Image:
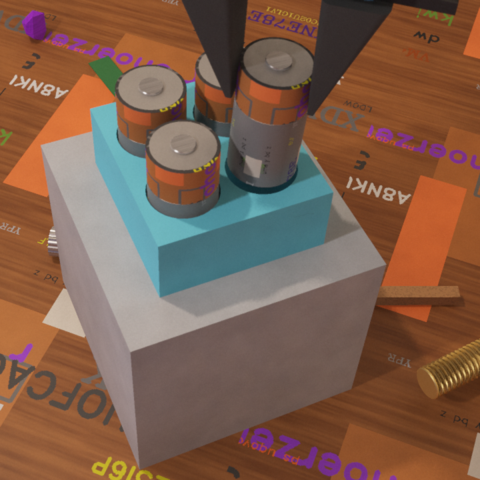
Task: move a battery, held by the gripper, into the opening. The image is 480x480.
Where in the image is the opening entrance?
(261,166)
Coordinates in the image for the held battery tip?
(261,161)
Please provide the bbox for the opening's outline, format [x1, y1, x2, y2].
[224, 140, 297, 194]
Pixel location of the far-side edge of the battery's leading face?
(264,136)
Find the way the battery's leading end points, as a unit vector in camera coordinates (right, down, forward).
[-0.10, 0.61, 0.79]
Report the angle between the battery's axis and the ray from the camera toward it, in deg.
44°
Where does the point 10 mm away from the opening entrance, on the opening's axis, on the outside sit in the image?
(262,152)
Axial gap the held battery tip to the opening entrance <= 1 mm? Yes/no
No
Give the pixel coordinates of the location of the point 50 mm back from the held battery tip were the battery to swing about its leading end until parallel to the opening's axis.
(269,80)
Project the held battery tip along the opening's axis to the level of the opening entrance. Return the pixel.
(261,167)
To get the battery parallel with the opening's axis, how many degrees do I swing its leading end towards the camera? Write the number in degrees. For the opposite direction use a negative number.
0
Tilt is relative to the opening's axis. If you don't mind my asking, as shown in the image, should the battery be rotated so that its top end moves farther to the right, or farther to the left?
Its top end should move 3° farther to the left.
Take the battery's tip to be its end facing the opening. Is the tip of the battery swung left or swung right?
It's swung left.
